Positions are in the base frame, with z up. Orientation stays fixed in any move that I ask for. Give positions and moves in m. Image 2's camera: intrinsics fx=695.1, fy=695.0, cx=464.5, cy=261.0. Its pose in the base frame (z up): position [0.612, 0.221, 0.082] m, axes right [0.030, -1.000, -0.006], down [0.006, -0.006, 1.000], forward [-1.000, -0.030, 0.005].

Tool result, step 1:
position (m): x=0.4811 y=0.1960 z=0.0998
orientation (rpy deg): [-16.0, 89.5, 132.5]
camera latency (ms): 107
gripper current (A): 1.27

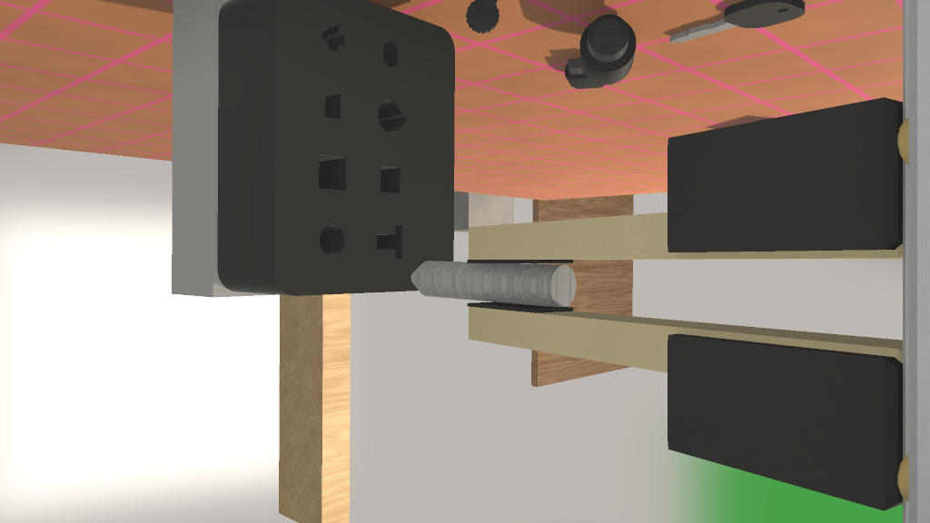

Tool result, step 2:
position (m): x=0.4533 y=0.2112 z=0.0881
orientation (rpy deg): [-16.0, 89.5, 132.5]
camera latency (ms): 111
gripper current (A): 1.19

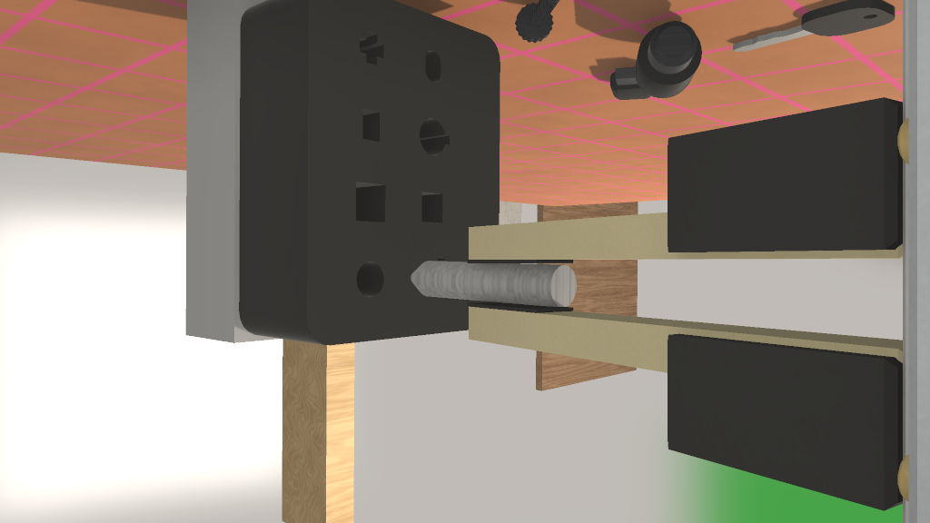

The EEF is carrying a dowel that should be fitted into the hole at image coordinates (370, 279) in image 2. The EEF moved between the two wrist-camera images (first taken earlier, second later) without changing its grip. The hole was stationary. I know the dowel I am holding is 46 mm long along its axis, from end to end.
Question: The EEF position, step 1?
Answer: x=0.4811 y=0.1960 z=0.0998

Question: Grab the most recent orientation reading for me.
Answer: [-16.0, 89.5, 132.5]

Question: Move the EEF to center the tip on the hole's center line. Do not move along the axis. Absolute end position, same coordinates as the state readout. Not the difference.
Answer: x=0.4483 y=0.2064 z=0.0893
